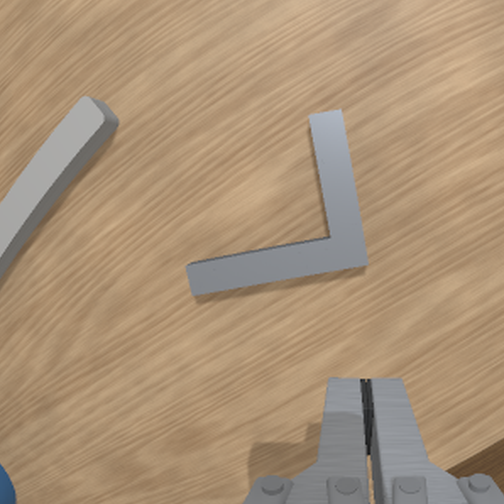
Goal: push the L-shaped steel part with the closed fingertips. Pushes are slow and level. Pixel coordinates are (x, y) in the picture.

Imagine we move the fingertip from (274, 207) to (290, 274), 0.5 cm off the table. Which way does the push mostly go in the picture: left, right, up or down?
down

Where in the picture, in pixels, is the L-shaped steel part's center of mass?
(299, 227)

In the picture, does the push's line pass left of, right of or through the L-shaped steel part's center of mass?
Left of it

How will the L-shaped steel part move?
It slides, and turns counterclockwise by about 5° (seen from above).
